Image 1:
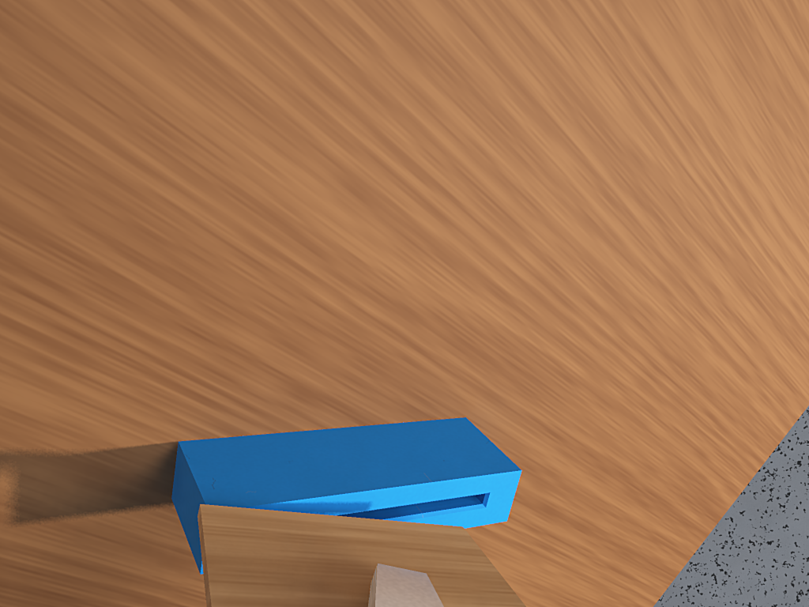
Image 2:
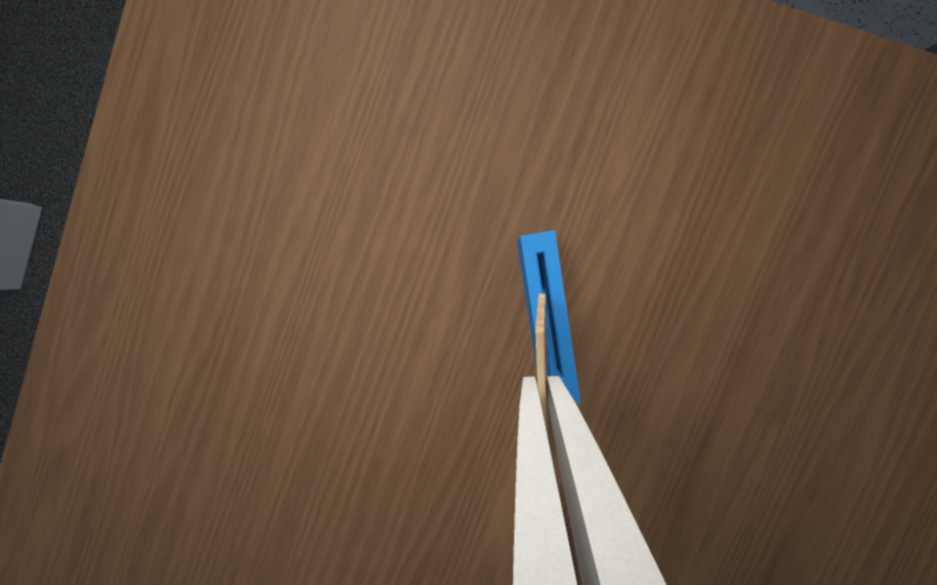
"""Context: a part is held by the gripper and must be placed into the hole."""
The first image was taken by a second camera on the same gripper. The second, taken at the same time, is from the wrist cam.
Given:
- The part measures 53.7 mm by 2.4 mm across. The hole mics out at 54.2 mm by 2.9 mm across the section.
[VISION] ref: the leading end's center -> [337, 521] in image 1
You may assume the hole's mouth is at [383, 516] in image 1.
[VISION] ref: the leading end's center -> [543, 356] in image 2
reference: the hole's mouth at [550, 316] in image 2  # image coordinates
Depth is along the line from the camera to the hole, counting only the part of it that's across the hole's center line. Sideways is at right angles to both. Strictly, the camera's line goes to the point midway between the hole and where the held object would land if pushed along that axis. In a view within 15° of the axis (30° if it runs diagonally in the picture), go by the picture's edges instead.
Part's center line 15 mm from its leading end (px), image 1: [356, 560]
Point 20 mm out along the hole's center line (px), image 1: [429, 578]
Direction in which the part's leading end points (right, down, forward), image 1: [-0.30, -0.20, 0.93]
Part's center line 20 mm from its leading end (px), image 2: [543, 382]
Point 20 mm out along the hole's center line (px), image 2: [558, 323]
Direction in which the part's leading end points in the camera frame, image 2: [0.21, -0.29, 0.93]
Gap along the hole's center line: 0.6 cm
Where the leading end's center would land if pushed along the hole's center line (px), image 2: [541, 352]
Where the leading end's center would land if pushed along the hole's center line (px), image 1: [325, 501]
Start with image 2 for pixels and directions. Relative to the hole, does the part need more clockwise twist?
No.
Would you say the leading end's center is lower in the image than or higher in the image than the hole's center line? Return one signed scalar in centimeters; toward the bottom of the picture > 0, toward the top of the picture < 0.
+1.6
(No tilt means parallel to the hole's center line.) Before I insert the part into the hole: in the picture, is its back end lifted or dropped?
Dropped
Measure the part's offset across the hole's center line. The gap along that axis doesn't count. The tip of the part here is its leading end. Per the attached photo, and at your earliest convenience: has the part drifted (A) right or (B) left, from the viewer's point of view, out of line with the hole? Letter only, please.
B
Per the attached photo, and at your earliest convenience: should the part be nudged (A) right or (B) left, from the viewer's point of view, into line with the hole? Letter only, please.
A
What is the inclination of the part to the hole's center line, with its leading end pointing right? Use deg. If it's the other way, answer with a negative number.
+8.4
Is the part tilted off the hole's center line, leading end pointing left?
No
